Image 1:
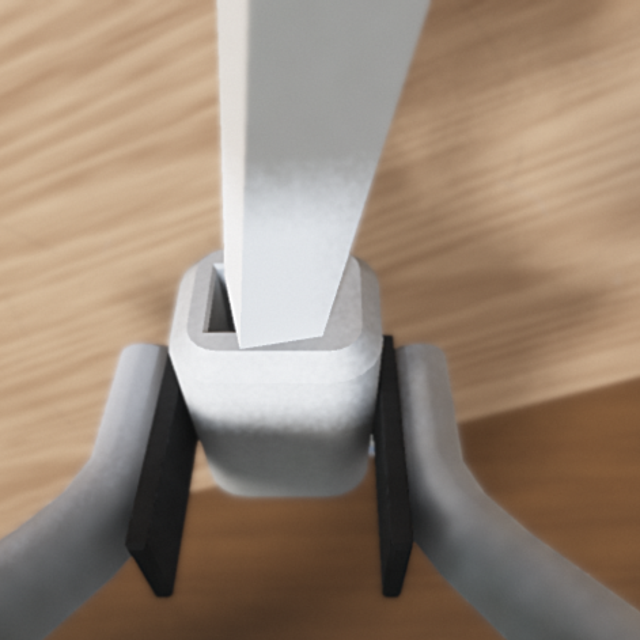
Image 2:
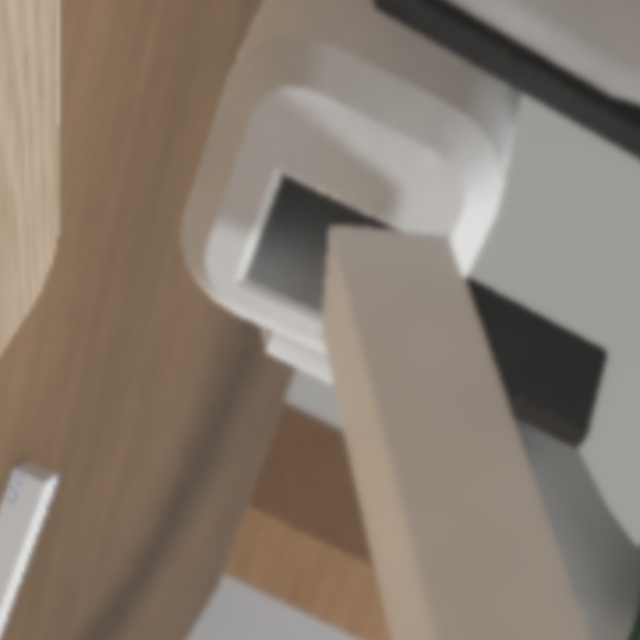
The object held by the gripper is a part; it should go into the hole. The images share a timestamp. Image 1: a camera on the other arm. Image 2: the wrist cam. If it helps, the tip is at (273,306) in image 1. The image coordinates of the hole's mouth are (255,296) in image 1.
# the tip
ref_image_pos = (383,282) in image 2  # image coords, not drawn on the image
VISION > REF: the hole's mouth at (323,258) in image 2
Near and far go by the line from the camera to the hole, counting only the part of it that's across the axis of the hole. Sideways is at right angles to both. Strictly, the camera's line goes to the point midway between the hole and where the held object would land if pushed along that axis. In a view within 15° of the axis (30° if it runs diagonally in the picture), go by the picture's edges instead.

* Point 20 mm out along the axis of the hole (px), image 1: (232,132)
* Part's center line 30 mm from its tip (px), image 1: (303,67)
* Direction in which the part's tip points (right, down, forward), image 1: [-0.14, 0.34, 0.93]
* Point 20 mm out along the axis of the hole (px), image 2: (269,420)
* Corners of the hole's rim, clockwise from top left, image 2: (279,174), (406,235), (362,336), (241,281)
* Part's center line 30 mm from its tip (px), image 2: (456,538)
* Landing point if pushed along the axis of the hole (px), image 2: (390,258)
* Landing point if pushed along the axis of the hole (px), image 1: (275,326)
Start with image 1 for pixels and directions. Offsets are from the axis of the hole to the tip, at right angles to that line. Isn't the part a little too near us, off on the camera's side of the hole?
Yes
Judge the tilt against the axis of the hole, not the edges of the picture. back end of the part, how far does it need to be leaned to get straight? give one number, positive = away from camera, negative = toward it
+16.2°
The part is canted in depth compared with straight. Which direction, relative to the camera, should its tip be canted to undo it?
Toward the camera
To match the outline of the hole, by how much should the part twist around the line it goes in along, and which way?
Clockwise, 14.5°.
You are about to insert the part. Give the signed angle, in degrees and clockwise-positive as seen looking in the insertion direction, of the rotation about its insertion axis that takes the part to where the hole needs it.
+14.5°
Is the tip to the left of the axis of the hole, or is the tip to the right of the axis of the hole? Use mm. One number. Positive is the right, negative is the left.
2
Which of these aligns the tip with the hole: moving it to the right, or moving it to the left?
Left
